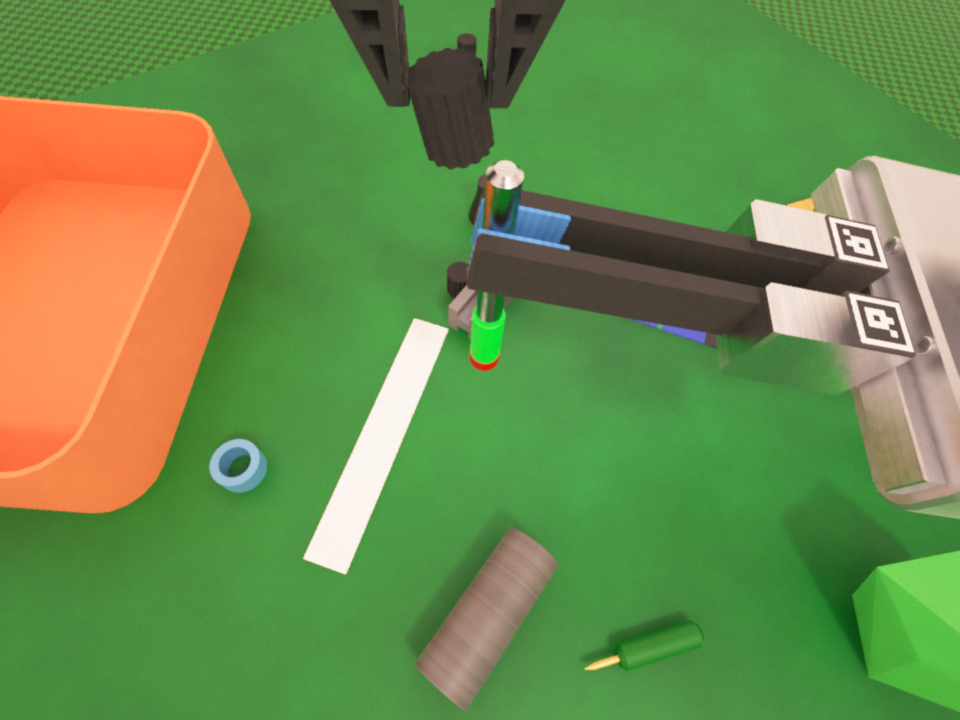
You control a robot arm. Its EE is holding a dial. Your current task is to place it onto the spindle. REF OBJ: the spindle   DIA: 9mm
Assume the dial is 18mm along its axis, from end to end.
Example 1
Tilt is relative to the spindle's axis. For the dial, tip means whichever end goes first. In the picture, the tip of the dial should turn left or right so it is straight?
left
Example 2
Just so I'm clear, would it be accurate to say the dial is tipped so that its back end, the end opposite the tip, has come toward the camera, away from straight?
No
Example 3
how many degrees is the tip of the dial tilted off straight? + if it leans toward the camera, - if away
+2°
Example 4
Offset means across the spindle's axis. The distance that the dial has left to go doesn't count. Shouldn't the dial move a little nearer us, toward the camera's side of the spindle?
Yes
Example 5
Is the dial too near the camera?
No
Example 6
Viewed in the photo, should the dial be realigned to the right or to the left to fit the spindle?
Right
